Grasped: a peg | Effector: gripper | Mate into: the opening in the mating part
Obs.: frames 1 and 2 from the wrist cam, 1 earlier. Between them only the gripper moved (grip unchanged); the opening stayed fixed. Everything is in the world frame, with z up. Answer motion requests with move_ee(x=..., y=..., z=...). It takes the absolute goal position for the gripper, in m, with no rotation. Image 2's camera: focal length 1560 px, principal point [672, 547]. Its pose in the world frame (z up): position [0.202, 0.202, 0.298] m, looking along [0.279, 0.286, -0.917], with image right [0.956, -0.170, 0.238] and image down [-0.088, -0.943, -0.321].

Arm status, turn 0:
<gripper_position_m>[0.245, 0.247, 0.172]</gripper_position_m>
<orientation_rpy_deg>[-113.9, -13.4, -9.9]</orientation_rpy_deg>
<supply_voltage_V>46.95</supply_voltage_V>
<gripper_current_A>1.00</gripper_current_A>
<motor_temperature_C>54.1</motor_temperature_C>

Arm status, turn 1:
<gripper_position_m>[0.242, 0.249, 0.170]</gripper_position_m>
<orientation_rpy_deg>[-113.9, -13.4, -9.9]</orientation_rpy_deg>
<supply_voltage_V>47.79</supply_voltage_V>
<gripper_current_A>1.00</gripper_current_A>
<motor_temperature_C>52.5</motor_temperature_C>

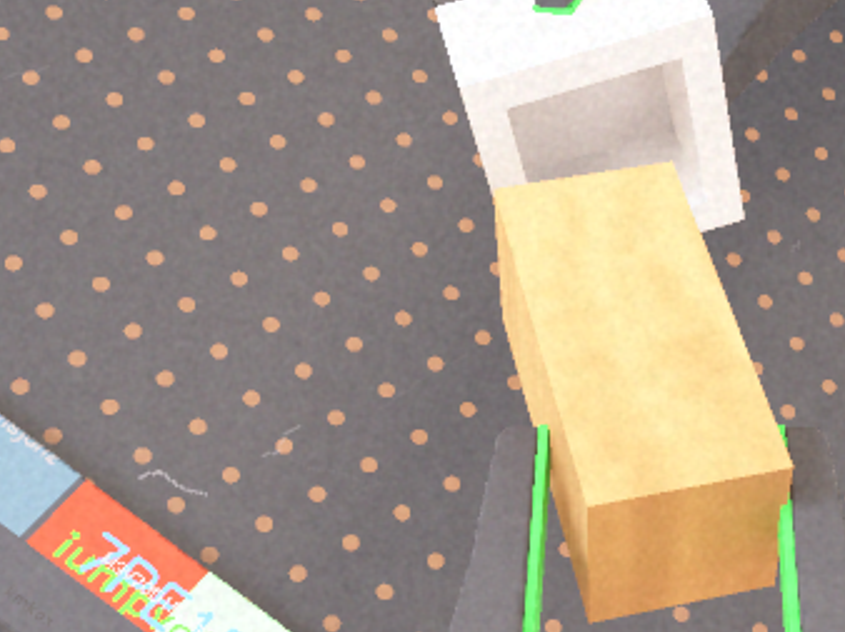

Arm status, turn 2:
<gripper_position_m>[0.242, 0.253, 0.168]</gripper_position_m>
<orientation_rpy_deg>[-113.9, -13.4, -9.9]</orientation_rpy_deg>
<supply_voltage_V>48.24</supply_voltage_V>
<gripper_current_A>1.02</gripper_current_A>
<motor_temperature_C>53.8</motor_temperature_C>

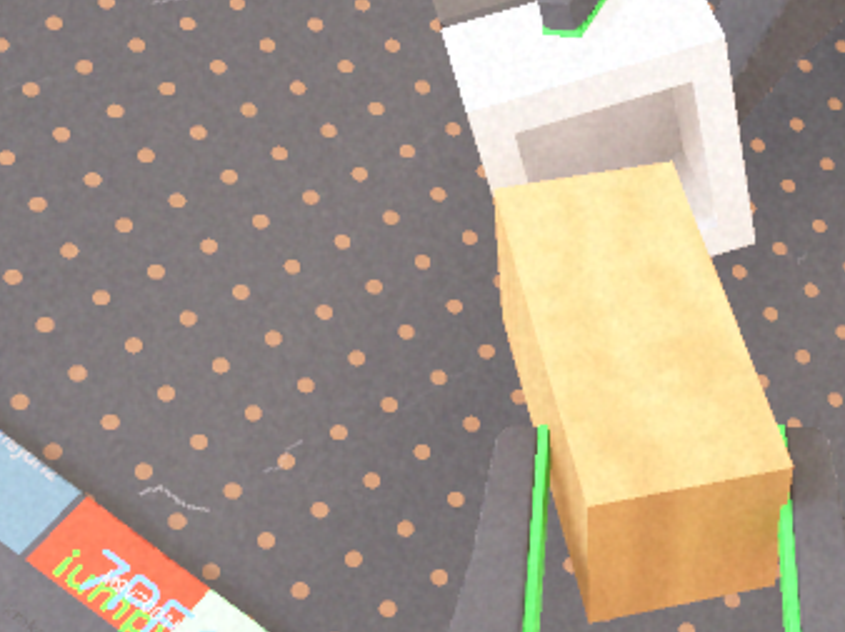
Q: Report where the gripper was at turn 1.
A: [0.242, 0.249, 0.170]

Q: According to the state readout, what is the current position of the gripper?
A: [0.242, 0.253, 0.168]

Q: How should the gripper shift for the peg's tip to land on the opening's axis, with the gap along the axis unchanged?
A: move_ee(x=0.247, y=0.254, z=0.170)
